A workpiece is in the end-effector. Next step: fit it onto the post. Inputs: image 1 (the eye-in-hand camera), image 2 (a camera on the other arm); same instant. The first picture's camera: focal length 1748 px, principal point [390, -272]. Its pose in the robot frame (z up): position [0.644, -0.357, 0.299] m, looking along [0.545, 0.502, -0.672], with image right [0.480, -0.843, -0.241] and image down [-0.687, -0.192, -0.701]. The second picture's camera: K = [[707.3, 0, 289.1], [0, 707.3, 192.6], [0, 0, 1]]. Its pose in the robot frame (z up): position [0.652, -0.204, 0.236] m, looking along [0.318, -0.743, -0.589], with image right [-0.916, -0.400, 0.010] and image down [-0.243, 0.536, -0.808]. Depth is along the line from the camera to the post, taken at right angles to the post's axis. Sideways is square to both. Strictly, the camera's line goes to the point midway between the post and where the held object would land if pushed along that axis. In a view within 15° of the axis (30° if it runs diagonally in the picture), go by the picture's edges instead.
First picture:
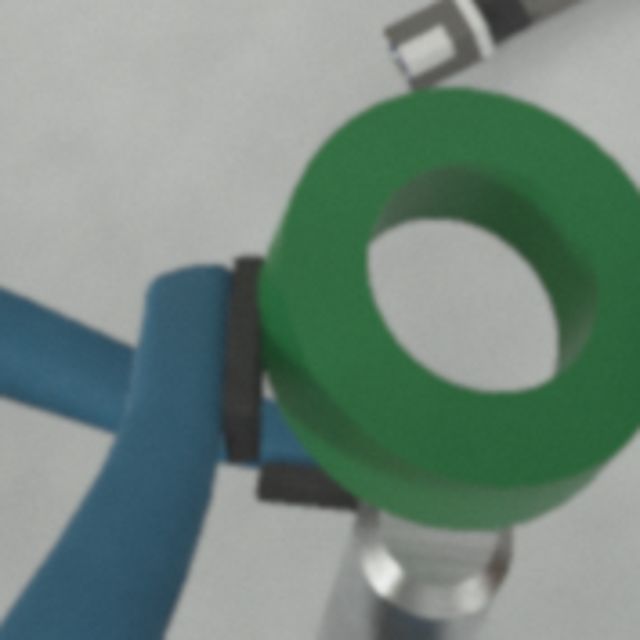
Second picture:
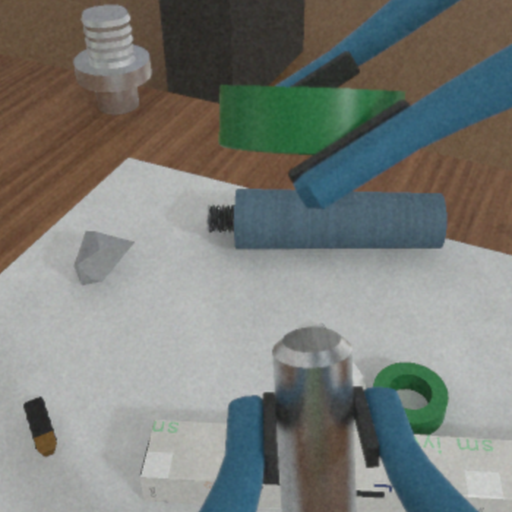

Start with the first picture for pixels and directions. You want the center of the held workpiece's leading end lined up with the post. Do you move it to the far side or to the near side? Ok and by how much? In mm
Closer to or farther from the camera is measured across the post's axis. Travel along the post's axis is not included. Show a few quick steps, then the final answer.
The first picture: leading end at [449, 325], post at [438, 525]
The second picture: leading end at [310, 147], post at [311, 339]
Let g be the gap along the axis, d the offset away from the first picture's camera, and s the offset to the right in the first picture
s ≈ -5.2 mm
In the first picture it looks 13.5 mm out along the axis: 0.42 g + 0.91 d + 0.03 s = 13.5
In the second picture it looks 32.2 mm out along the axis: 0.9 g + 0.11 d + 0.41 s = 32.2
Solving: g = 38.5 mm, d = -2.8 mm
So: Far side, 2.8 mm
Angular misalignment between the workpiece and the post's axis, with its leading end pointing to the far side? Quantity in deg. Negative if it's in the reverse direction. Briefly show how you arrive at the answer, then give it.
Leading end at [449, 325]
10 mm back along its center line: [484, 272]
If it were straight, that would be at [472, 260]
The difference has a component of 5.9 px to the near side
At about 11.64 px/mm, that's 5.9 / 11.64 = 0.5 mm
Its tail end leans asin(0.5 / 10) = 3° that way, so its leading end points to the far side
So: +3
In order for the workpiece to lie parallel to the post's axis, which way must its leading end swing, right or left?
Right
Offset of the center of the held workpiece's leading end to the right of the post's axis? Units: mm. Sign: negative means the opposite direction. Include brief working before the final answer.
Leading end at [449, 325], post at [438, 525]
Gap along the axis ≈ 38.3 mm
Pushed straight on, it lands at [377, 527]
Its miss has a component of 55.8 px left
Scale that way ≈ 10.79 px/mm
Offset = 55.8 / 10.79 = 5.2 mm
So: -5.2
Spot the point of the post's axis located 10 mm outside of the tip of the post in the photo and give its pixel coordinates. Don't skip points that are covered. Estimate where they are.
[457, 479]
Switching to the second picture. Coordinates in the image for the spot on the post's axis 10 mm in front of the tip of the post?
[309, 290]
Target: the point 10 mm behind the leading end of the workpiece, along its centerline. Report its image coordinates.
[312, 88]
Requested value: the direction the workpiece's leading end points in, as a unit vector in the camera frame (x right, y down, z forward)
[-0.03, 0.99, 0.14]
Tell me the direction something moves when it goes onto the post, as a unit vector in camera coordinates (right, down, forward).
[0.05, 0.97, 0.23]
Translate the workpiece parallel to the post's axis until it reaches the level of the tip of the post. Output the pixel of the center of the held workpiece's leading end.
[318, 352]
